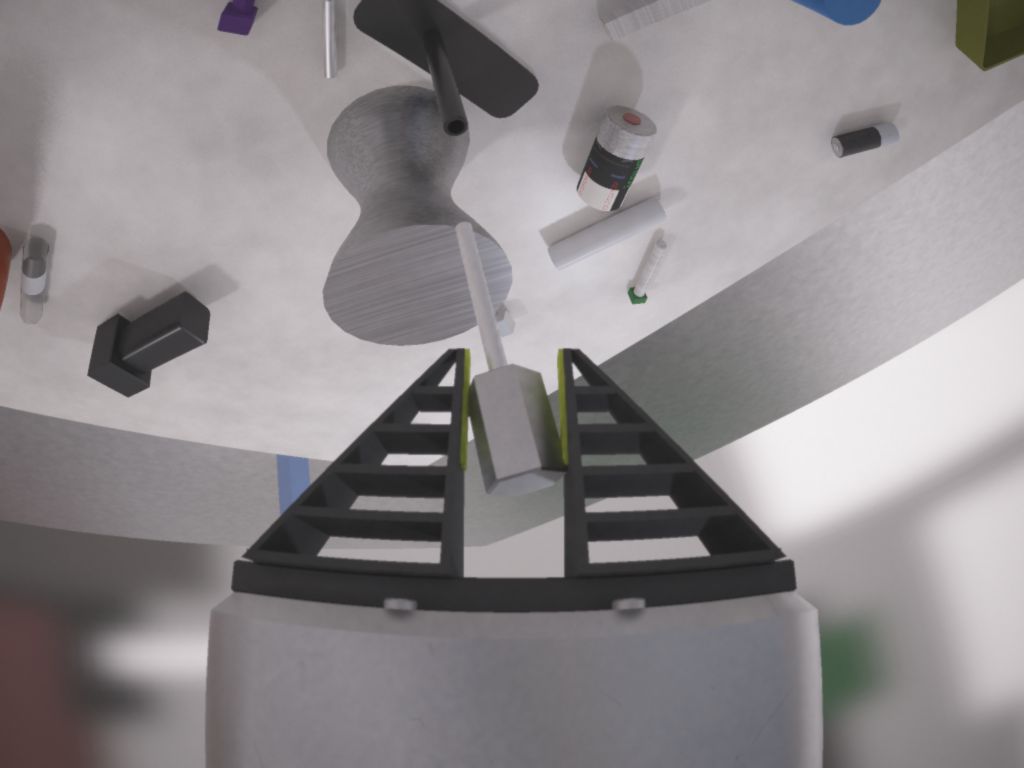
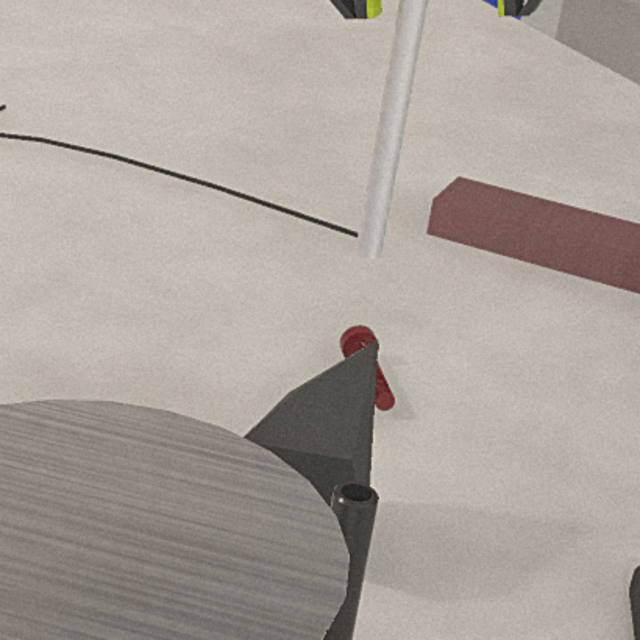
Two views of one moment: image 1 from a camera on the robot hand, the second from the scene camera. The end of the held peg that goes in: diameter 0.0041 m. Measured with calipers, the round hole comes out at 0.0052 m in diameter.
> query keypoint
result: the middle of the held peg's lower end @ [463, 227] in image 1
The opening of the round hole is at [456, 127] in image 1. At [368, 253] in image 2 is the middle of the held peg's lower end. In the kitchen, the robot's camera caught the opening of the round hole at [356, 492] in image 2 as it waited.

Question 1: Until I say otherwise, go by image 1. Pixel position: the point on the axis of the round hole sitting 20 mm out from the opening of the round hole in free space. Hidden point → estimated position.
[466, 166]
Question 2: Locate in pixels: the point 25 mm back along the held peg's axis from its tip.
[483, 307]
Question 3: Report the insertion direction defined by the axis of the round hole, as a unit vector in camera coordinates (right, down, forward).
[-0.22, -0.87, 0.43]
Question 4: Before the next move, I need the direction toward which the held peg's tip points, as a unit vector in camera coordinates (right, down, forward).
[-0.23, -0.87, 0.44]
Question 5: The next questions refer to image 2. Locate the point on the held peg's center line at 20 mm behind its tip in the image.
[390, 130]
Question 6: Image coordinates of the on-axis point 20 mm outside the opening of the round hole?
[375, 388]
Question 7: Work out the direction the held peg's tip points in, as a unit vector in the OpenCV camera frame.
[-0.12, 0.89, 0.43]
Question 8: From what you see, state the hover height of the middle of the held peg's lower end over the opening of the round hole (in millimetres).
42.6
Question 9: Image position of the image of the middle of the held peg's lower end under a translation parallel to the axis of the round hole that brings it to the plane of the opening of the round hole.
[329, 486]
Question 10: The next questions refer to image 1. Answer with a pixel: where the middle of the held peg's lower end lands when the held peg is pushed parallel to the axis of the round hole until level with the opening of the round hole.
[441, 131]
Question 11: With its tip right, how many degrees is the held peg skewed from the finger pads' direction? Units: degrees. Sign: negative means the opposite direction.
-13
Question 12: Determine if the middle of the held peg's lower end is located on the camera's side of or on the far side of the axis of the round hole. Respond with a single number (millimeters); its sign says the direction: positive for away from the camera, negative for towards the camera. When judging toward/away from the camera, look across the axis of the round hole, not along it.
0.2
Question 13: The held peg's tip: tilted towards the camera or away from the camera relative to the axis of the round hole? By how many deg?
0 deg
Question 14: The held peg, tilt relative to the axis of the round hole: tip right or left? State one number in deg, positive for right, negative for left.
-1
